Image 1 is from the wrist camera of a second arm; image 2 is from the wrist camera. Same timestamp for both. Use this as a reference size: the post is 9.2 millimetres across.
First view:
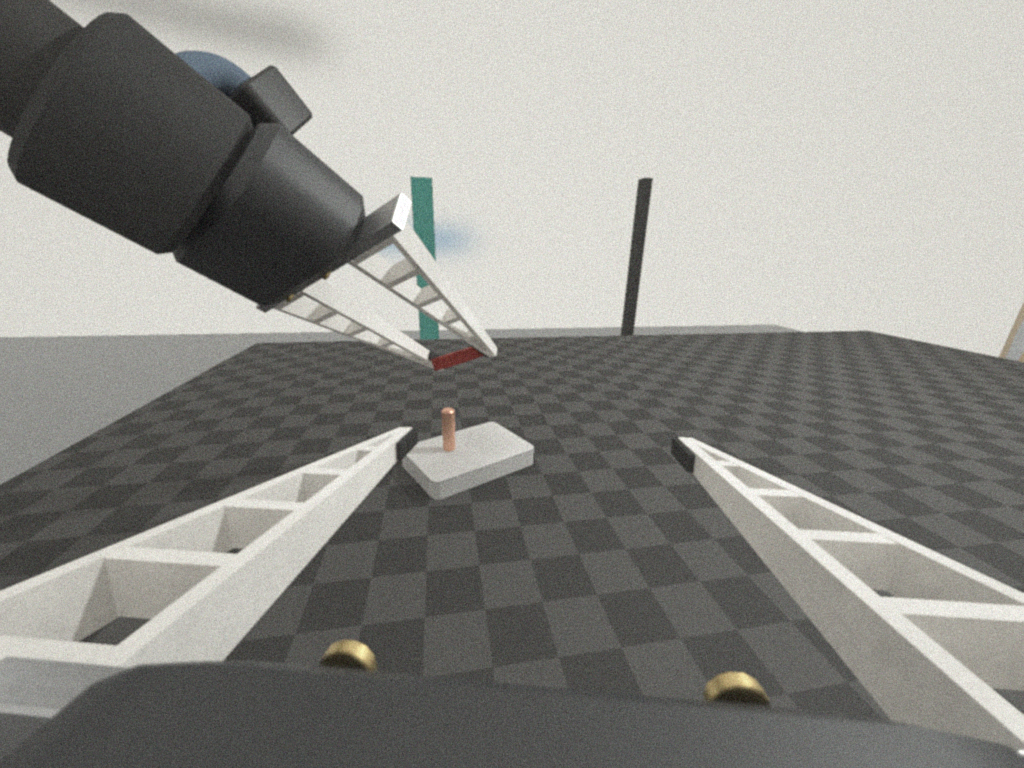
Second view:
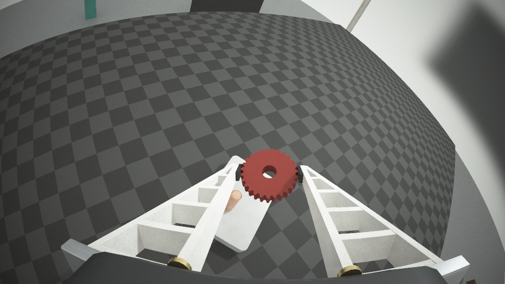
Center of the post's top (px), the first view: [447, 409]
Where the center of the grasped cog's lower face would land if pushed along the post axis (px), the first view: [462, 413]
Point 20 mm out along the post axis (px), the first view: [446, 383]
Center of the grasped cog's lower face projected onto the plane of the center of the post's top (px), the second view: [251, 197]
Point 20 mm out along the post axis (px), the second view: [243, 184]

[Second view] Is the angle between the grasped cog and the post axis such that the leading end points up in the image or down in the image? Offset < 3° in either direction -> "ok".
ok
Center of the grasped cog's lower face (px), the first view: [461, 362]
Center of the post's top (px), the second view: [236, 194]
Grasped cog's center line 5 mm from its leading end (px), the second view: [269, 173]
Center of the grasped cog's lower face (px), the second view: [269, 177]

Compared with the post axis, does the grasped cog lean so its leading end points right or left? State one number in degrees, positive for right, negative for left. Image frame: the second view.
21

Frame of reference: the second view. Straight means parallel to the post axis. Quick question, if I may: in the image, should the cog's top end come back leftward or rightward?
It should come back 21° rightward.

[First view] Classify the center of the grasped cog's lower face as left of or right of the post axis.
Right

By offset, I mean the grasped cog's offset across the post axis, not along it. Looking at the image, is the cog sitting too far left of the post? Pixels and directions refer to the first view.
No
